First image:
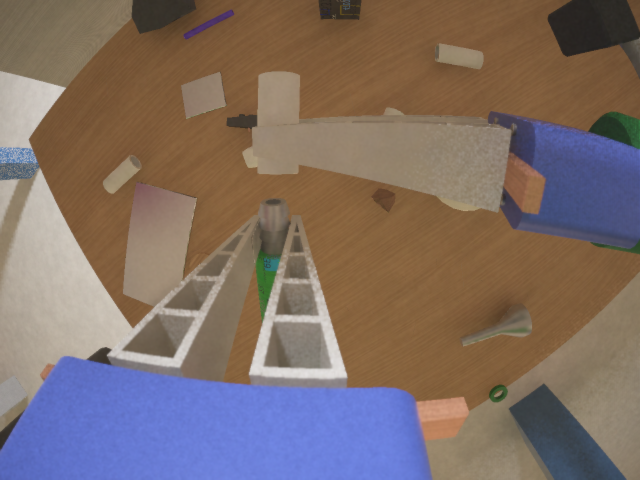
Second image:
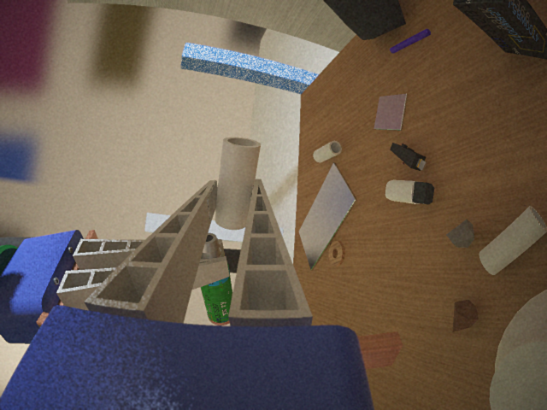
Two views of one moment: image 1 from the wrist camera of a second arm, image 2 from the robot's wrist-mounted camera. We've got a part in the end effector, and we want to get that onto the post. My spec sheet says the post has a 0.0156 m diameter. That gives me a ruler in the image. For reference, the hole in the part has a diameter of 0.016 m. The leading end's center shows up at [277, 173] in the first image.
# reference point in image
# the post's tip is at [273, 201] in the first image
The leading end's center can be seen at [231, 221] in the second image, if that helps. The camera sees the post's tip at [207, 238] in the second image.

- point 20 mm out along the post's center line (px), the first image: [271, 160]
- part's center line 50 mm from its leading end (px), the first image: [279, 76]
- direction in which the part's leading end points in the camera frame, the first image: [-0.02, 0.97, 0.25]
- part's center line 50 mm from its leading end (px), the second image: [242, 142]
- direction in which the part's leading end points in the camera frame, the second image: [-0.17, 0.89, 0.43]
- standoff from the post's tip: 9.7 mm
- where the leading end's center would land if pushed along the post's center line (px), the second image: [232, 234]
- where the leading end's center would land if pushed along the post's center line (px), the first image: [278, 191]
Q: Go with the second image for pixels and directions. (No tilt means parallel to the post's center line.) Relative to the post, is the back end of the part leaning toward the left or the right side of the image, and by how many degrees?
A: Toward the right side, 11 degrees
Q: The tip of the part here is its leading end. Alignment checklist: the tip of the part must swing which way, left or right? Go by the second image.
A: right
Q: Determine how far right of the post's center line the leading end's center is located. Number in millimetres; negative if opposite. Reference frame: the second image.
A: 16.5
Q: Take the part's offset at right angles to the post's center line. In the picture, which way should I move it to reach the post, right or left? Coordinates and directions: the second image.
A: left
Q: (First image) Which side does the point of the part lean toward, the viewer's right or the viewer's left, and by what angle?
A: The viewer's left, 2°
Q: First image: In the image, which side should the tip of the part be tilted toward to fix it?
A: Right
